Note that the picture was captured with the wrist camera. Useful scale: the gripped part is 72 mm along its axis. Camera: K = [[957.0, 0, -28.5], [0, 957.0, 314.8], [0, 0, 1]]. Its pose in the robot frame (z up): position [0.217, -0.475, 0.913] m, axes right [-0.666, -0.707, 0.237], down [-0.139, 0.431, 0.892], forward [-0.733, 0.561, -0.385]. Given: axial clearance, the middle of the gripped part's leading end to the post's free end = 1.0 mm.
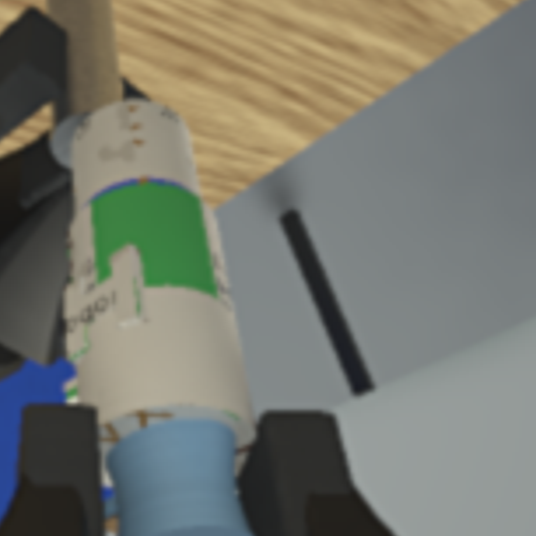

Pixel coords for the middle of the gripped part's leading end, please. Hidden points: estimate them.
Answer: (130, 145)

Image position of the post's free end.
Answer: (89, 142)

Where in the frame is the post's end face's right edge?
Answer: (128, 137)

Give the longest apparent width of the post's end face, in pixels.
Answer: 77

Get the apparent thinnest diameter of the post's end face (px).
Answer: 58

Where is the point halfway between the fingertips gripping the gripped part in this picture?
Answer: (168, 439)

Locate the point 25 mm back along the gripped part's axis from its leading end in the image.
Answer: (144, 258)

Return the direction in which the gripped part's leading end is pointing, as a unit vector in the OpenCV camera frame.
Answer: [0.02, -0.78, 0.63]

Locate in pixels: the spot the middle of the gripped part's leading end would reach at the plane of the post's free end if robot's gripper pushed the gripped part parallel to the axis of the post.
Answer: (129, 141)

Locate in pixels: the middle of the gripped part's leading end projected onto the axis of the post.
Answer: (89, 146)

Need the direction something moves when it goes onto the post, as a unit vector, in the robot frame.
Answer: [-0.37, 0.00, -0.93]

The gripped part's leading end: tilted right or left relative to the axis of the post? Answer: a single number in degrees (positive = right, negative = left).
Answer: 0

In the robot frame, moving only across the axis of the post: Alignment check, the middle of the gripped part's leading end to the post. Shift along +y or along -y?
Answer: +y

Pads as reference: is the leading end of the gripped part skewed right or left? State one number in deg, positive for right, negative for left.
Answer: 0

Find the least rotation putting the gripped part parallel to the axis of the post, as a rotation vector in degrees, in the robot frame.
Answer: [0, 0, 0]

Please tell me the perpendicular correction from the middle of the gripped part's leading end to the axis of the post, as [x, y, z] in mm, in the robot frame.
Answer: [4.1, 4.9, -1.6]
